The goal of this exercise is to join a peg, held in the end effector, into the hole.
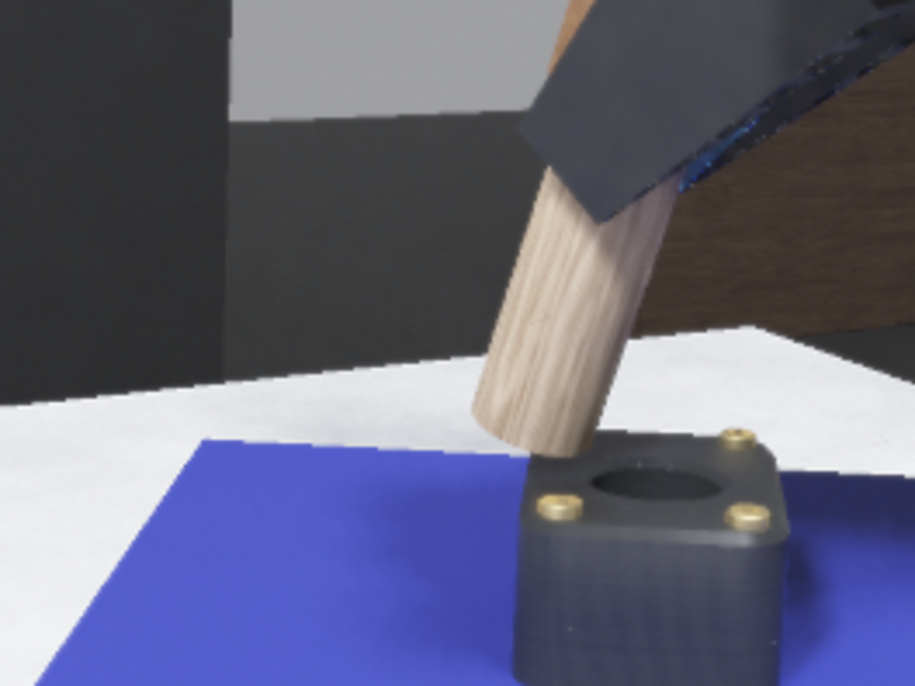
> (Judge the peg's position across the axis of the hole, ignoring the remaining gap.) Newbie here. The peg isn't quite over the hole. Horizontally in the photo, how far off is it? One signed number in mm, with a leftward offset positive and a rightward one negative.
+17.3 mm

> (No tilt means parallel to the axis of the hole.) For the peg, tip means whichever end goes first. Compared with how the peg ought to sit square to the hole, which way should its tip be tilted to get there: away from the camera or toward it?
Toward it

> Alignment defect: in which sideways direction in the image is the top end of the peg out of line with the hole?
Right

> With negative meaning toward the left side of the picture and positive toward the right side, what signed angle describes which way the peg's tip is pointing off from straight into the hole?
-15°

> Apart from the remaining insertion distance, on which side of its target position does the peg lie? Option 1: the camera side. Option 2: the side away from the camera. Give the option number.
2
